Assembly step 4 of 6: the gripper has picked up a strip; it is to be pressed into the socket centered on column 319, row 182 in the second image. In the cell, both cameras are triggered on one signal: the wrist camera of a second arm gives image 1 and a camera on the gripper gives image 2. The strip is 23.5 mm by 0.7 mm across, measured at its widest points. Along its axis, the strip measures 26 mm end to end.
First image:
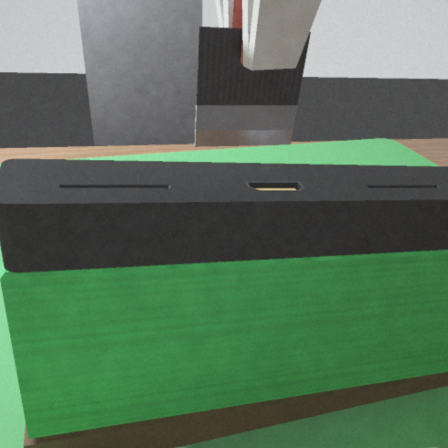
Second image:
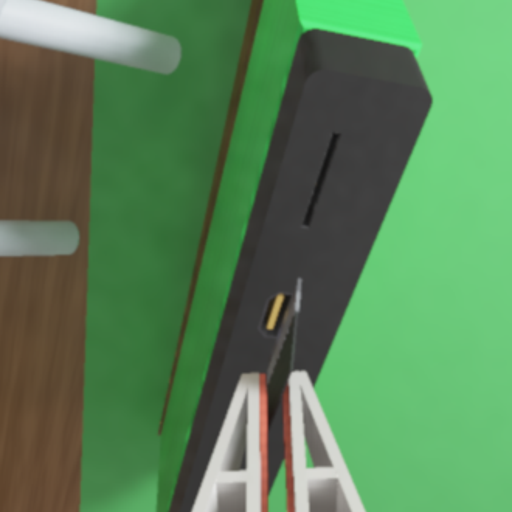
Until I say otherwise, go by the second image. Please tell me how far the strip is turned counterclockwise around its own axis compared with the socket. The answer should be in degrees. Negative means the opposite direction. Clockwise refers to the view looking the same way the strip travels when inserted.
-2
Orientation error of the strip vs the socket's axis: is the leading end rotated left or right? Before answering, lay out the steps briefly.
Leading end at [284, 319]
20 mm back along its center line: [277, 389]
If it were straight, that would be at [292, 396]
The difference has a component of 13.3 px left
At about 5.19 px/mm, that's 13.3 / 5.19 = 2.6 mm
Its tail end leans asin(2.6 / 20) = 7° that way, so its leading end points right
Answer: right
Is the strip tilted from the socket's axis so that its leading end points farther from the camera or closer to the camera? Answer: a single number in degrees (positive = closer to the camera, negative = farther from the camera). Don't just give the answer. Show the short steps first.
If it were straight, the strip would be seen about 48° from end-on
It's seen about 42° from end-on
Its tail end leans 48 - 42 = 6° closer to the camera, so its leading end points farther from the camera
Answer: -6
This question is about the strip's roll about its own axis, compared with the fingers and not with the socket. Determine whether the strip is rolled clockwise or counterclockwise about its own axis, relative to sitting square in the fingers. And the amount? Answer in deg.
clockwise, 16°
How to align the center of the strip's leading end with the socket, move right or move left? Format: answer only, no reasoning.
right
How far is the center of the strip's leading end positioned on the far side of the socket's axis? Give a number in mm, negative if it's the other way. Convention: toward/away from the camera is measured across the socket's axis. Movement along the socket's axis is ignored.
27.0
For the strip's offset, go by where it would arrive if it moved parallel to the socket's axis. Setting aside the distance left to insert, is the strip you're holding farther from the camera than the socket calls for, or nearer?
Farther
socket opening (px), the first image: [117, 186]
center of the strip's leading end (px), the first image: [243, 145]
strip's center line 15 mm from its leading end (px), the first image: [250, 82]
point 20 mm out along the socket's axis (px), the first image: [115, 97]
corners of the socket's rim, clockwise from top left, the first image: [61, 185], [168, 185], [169, 187], [60, 187]
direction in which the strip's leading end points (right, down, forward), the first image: [-0.12, 0.73, 0.67]
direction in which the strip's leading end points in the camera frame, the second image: [0.05, -0.55, 0.83]
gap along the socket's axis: 11.0 mm
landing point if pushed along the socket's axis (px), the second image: [281, 282]
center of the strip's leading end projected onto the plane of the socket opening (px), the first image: [238, 188]
